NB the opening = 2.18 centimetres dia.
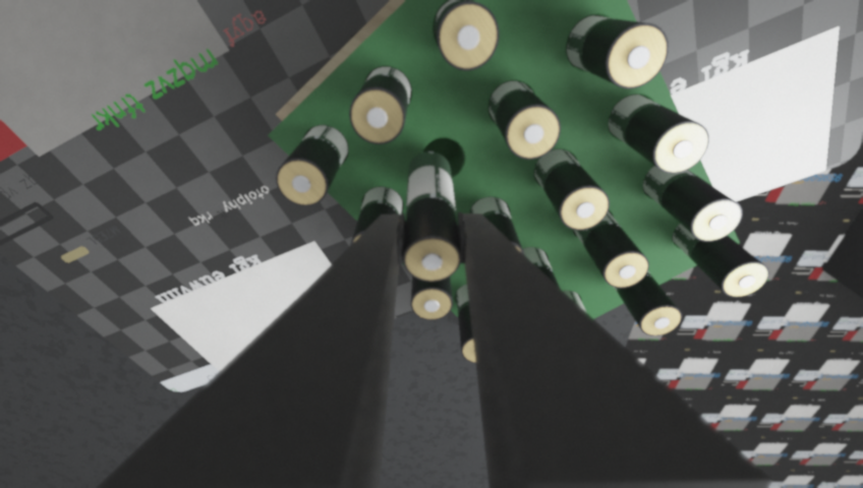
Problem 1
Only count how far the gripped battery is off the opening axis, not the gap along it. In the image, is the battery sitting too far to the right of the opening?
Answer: No
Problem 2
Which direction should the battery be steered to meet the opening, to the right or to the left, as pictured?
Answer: It should be steered to the right.
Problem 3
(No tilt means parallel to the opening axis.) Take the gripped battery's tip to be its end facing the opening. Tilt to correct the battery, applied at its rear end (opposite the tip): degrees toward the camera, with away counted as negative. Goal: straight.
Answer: 5°
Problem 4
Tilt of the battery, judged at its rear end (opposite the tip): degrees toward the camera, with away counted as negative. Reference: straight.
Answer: -5°
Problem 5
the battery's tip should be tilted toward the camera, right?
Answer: no
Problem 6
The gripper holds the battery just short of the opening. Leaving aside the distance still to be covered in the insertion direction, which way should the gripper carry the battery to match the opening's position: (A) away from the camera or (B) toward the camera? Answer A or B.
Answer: B
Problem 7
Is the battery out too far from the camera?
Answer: Yes
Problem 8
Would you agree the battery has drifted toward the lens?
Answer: No
